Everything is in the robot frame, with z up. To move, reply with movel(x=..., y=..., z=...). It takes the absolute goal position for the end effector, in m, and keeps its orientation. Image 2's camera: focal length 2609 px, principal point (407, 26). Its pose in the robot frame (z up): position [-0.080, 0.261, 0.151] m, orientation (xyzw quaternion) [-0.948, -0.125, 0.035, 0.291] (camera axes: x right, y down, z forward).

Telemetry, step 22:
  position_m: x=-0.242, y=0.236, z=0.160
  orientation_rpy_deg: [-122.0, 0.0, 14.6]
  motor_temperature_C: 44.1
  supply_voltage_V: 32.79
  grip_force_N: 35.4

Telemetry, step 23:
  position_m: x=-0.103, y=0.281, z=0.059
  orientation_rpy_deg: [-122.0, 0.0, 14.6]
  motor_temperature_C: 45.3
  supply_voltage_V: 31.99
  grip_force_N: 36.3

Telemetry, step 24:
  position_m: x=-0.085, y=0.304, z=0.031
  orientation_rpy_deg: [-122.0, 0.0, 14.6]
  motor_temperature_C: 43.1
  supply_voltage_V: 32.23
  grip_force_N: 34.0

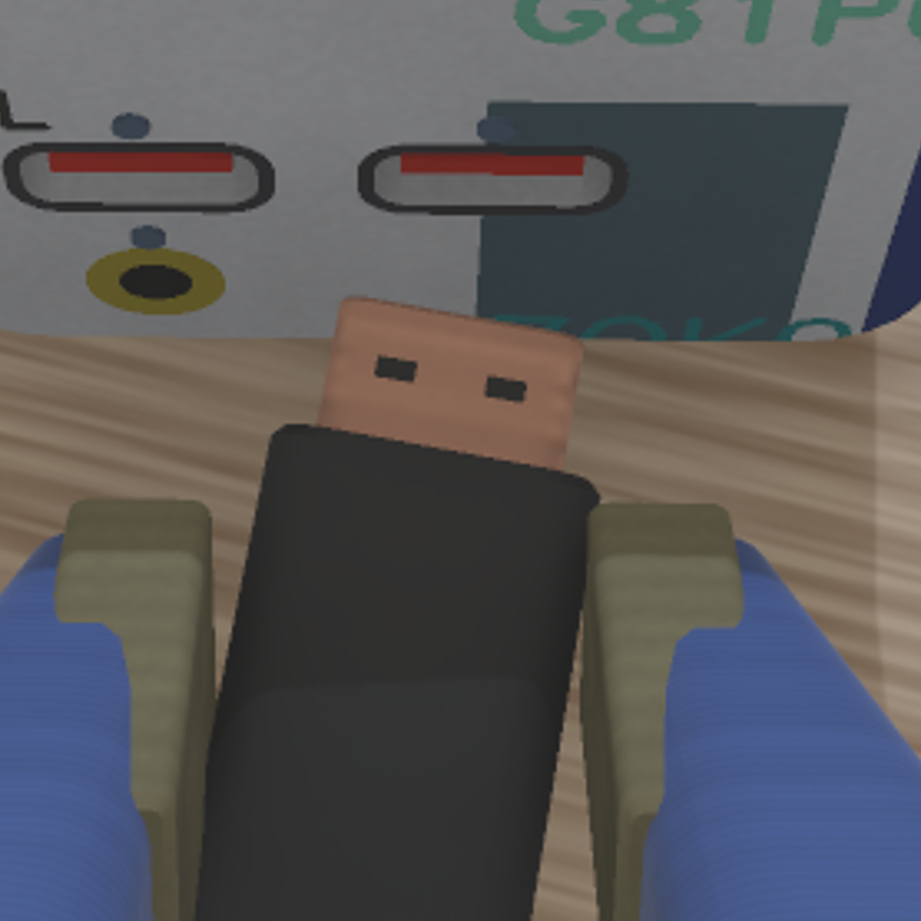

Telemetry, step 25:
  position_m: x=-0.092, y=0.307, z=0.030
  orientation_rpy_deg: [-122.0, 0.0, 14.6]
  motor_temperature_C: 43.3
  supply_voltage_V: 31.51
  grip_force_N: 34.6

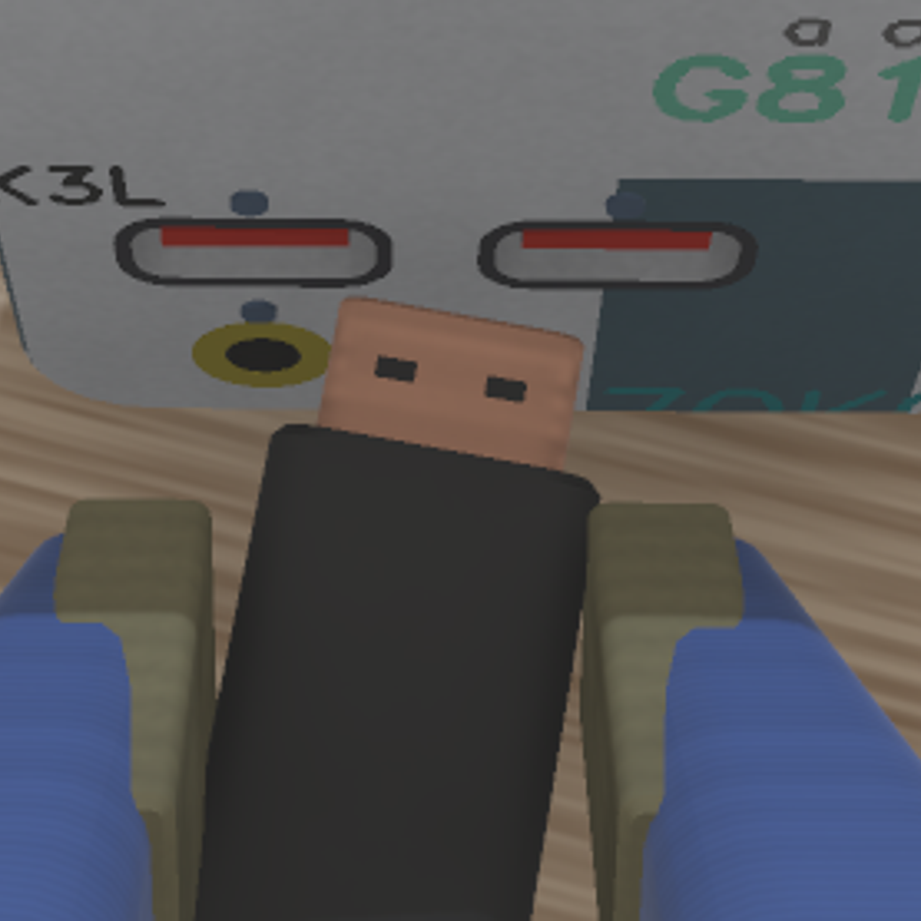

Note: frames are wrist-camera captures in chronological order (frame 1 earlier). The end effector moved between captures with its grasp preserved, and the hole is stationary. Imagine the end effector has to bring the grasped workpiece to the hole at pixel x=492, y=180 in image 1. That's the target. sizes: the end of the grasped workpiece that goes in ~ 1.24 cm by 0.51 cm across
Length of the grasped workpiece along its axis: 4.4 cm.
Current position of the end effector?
x=-0.092, y=0.307, z=0.030
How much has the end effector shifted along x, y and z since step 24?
x=-0.007, y=0.003, z=-0.001
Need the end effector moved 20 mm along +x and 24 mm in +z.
movel(x=-0.072, y=0.307, z=0.054)
